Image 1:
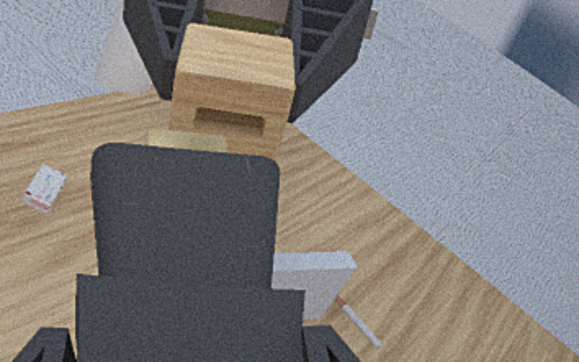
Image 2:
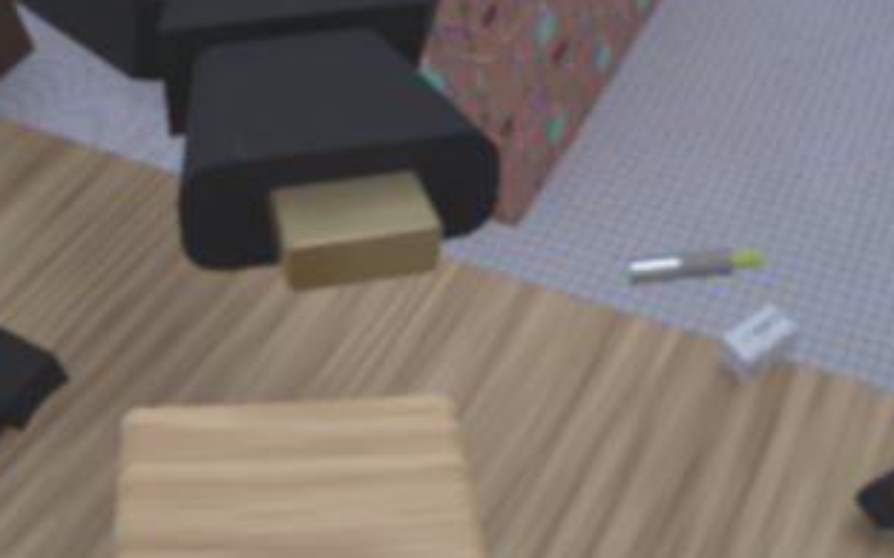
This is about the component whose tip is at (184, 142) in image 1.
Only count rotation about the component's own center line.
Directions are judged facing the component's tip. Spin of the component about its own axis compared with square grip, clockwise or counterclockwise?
Counterclockwise
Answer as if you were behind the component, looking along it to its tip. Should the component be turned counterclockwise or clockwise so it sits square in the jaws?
Counterclockwise
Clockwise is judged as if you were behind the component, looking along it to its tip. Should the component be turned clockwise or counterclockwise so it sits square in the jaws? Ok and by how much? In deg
Counterclockwise, 8 degrees
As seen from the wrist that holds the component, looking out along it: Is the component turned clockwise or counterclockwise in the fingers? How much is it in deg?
Clockwise, 8 degrees
